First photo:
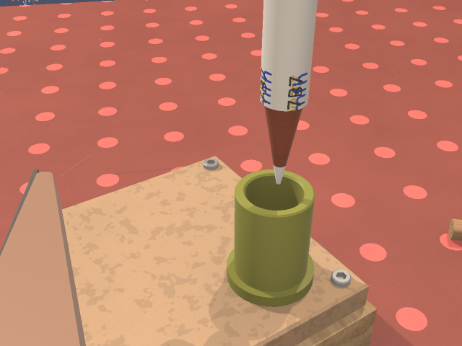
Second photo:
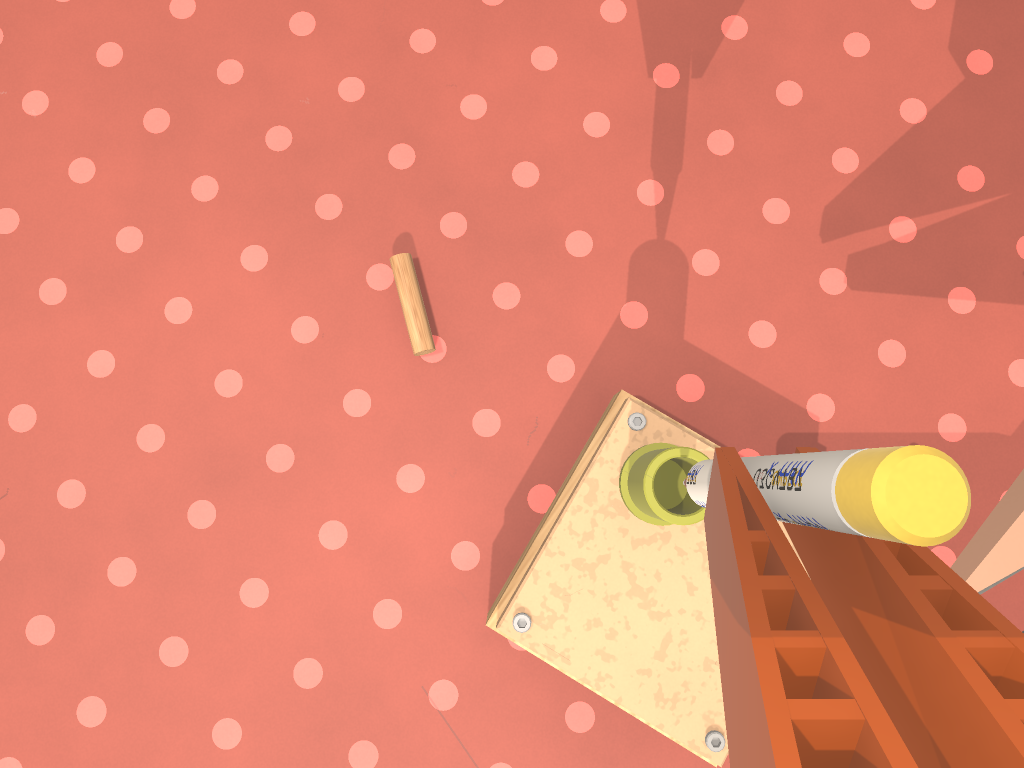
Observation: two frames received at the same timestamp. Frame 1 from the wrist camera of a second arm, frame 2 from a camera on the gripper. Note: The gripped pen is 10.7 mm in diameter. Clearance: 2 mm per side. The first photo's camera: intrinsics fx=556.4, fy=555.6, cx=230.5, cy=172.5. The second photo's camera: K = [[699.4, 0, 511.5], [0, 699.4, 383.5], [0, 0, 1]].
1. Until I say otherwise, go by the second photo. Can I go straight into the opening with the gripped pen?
Yes. It's lined up and straight, so push it straight in.

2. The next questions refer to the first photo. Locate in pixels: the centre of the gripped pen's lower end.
[278, 183]

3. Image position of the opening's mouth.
[274, 190]

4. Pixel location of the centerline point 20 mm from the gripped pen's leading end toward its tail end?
[283, 110]

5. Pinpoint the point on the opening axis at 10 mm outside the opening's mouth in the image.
[276, 157]

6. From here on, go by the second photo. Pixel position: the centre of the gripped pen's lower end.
[685, 482]

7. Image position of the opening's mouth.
[682, 485]

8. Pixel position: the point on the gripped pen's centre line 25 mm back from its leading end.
[713, 484]

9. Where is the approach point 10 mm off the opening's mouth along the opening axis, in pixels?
[692, 486]

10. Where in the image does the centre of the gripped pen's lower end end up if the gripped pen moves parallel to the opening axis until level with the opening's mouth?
[682, 482]

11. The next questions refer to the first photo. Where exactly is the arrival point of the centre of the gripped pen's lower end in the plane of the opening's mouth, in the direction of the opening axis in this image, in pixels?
[277, 191]
